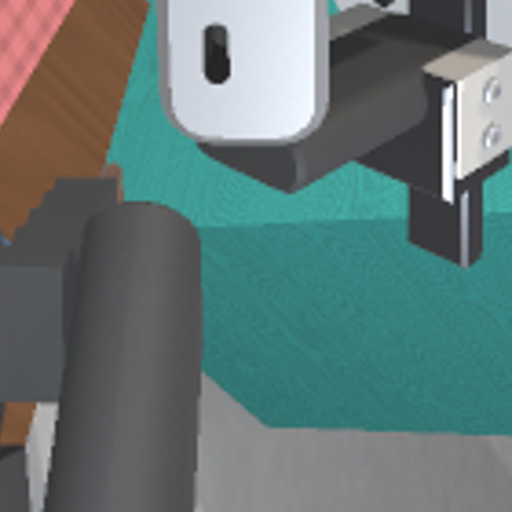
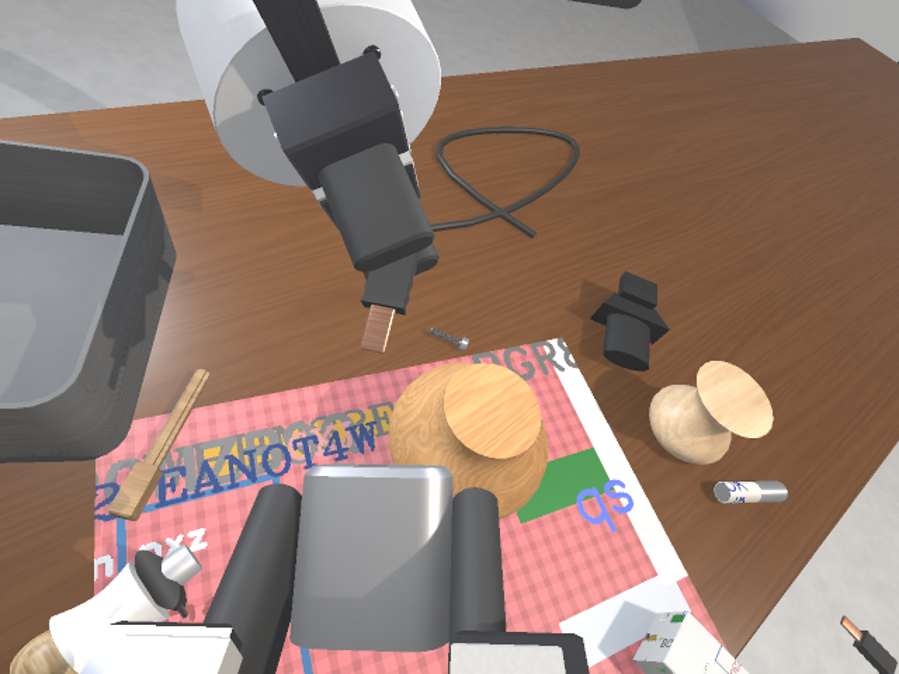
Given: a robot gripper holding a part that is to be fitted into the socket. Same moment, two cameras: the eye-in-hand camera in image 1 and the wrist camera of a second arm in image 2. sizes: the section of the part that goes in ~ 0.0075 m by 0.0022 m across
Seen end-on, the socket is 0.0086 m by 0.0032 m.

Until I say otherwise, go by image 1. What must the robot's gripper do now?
Swing the part's tail end 5° right and 10° away from the camera, pivoting on its tip. Shift the part 7.6 mm right and 6.3 mm towards the camera. Then push it straight in.
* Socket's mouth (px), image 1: x=216, y=54
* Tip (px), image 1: x=114, y=194
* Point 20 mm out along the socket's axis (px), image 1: x=202, y=121
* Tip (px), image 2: x=372, y=350
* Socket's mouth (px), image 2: x=374, y=465
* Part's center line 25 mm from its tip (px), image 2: x=393, y=269
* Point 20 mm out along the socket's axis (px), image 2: x=378, y=383
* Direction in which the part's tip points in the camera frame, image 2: [-0.20, 0.95, -0.26]
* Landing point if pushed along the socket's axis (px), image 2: x=365, y=463
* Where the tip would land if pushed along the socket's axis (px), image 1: x=151, y=80
